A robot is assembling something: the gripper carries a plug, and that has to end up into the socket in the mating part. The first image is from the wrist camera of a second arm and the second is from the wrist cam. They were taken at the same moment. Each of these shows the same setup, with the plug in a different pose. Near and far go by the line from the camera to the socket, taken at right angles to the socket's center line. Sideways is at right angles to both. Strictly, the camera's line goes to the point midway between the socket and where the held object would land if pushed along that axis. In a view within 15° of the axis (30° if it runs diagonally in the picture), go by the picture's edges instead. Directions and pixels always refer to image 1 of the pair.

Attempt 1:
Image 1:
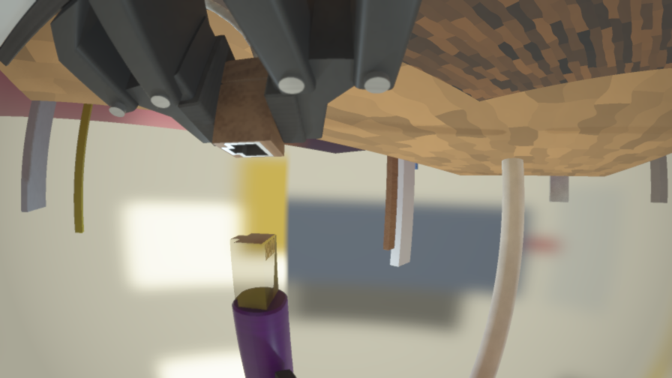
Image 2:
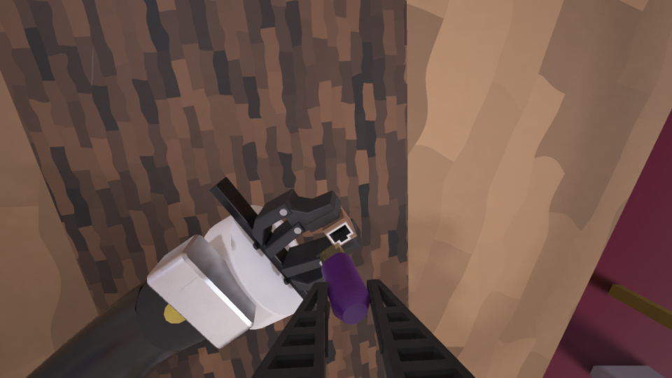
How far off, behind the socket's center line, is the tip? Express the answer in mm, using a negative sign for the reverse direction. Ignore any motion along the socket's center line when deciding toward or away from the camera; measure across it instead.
-6.8

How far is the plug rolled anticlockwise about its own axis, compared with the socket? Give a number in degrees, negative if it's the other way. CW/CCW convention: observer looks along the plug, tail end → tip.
+1

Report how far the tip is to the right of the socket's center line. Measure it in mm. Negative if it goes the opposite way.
+2.0

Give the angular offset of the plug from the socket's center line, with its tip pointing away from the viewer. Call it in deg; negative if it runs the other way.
-6
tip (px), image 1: (256, 237)
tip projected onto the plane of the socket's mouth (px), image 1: (259, 143)

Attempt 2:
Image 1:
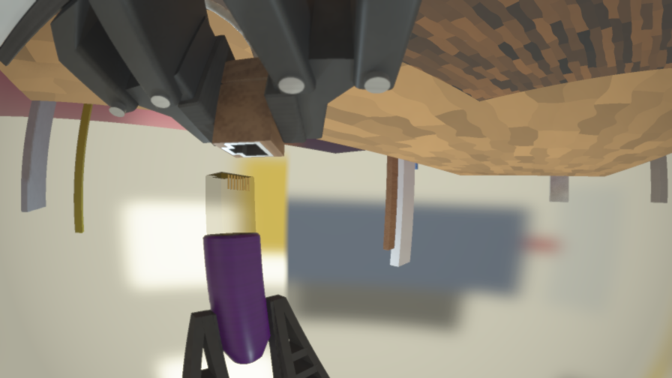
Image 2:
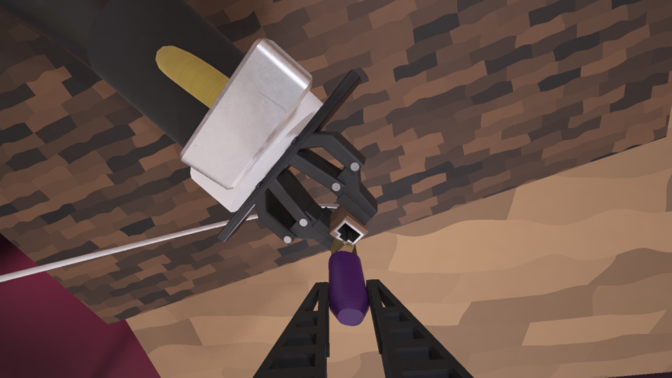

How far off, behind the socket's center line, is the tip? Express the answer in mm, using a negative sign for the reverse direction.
+2.0

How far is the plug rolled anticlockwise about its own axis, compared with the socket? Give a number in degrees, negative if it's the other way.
+25

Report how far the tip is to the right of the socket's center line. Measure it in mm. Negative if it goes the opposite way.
-4.9
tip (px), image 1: (230, 175)
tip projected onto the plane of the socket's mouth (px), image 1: (232, 151)
